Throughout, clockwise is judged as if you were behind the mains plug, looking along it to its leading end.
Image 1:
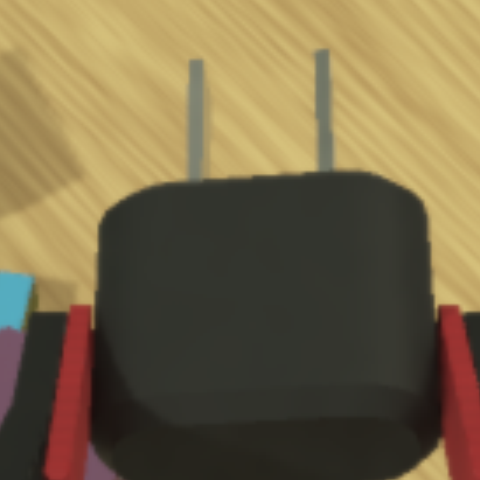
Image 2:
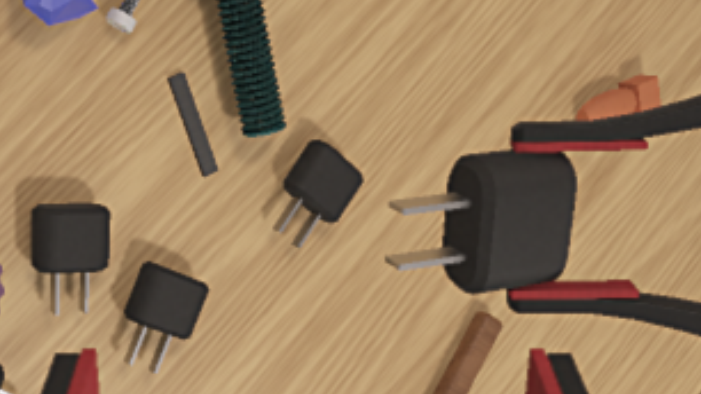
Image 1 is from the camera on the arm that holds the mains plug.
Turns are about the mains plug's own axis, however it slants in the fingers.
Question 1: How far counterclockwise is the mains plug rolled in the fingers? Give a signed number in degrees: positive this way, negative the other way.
7
